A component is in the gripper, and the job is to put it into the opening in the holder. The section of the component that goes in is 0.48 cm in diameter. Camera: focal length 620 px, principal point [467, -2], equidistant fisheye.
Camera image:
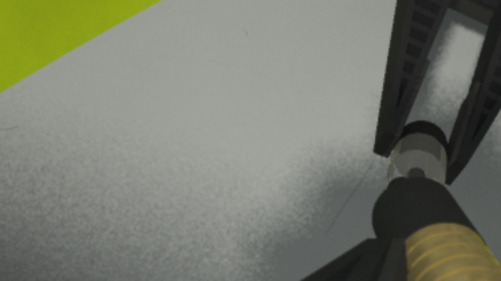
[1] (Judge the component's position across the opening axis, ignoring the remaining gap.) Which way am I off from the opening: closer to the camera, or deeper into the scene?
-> Closer to the camera.

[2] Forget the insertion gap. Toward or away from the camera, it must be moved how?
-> Away from the camera

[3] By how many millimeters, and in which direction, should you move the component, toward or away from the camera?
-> 19.1 mm away from the camera

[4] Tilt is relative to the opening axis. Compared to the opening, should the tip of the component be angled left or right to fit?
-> Right.

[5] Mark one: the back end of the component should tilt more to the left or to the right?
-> left

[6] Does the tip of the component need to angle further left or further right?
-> Further right

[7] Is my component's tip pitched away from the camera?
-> Yes.

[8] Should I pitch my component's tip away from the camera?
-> No.
